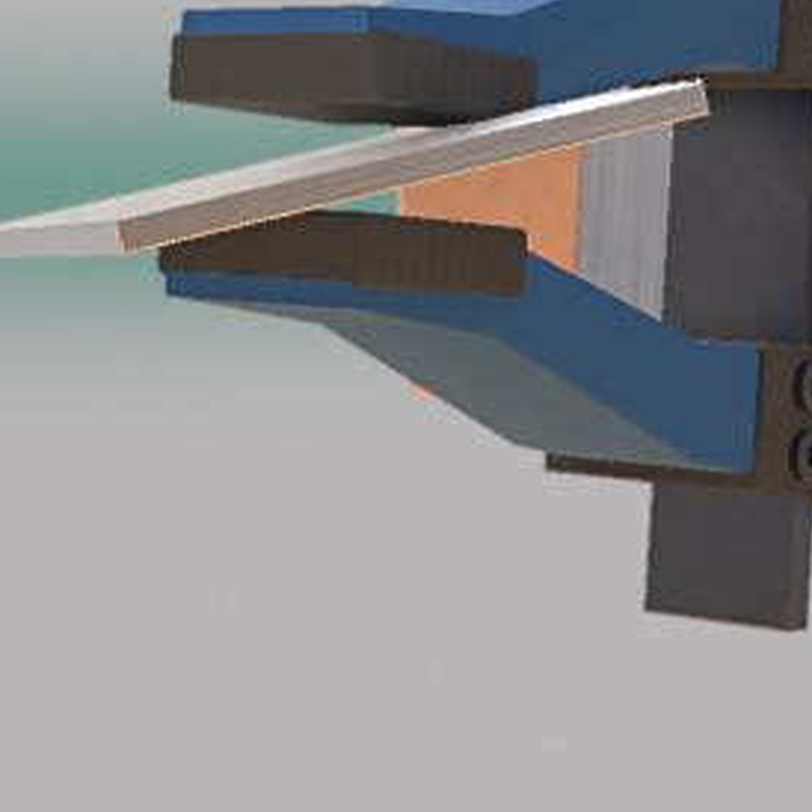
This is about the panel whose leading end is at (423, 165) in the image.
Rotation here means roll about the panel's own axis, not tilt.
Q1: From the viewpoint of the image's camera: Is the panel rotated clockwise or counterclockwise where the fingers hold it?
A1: Counterclockwise
